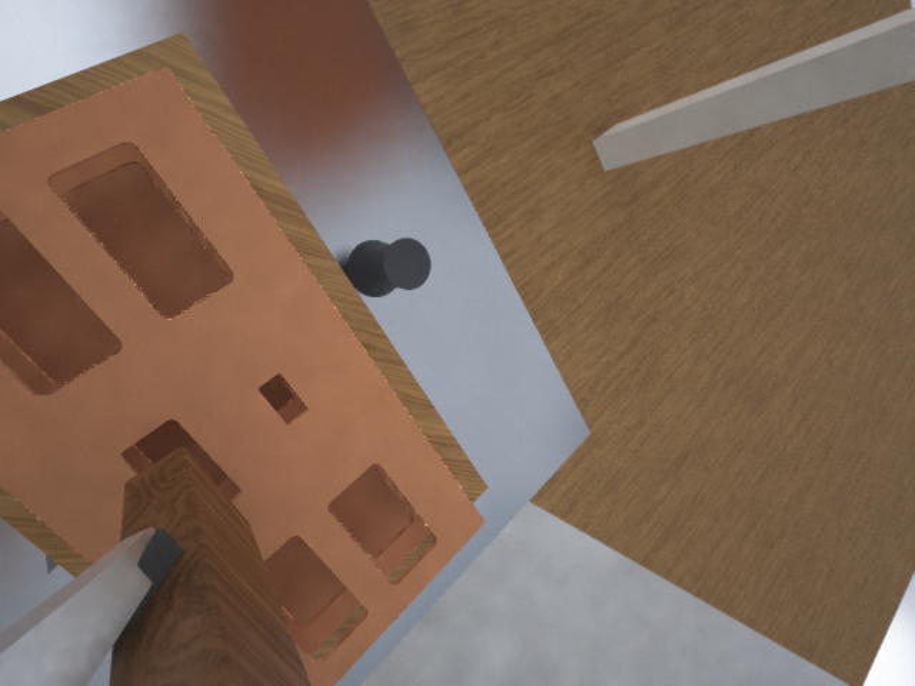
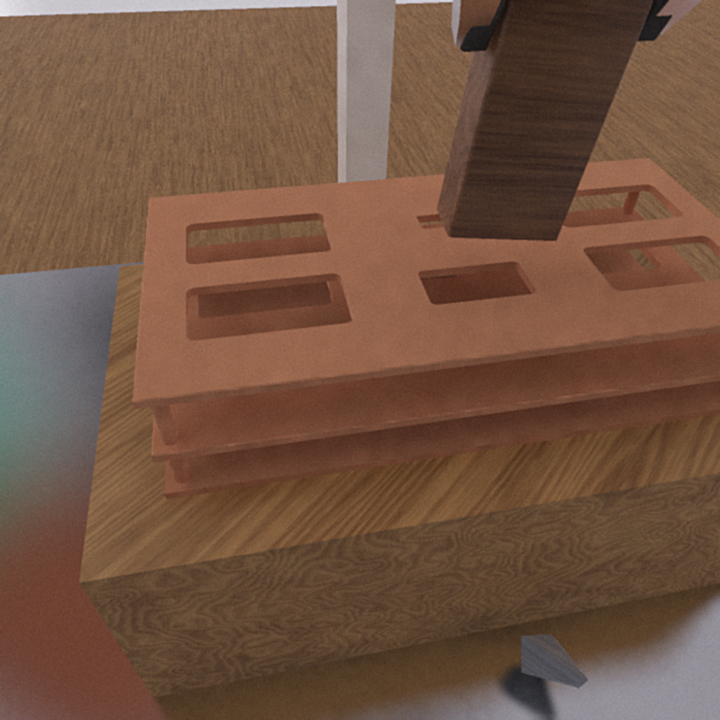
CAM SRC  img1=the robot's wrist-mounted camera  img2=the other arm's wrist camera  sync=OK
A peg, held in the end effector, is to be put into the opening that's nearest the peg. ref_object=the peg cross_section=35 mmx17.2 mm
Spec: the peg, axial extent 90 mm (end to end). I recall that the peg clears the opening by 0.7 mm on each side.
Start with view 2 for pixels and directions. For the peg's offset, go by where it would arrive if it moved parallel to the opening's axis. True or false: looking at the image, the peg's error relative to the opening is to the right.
True

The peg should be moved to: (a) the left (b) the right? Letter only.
a

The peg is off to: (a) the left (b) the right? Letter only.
b

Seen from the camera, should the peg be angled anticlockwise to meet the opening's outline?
Yes

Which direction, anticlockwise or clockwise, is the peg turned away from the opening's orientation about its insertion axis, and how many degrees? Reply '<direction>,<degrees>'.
clockwise,3.7

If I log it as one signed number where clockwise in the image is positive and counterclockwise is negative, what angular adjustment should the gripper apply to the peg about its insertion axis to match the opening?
-3.7°

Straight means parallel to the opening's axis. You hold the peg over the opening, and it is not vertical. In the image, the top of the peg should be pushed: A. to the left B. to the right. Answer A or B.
A

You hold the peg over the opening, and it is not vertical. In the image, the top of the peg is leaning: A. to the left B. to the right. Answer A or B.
B

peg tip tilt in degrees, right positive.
-5.6

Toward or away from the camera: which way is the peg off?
Away from the camera

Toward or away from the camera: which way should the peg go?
Toward the camera

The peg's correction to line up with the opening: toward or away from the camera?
Toward

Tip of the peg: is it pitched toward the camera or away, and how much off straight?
Toward, 1.8°

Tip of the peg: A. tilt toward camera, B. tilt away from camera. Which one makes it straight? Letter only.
B
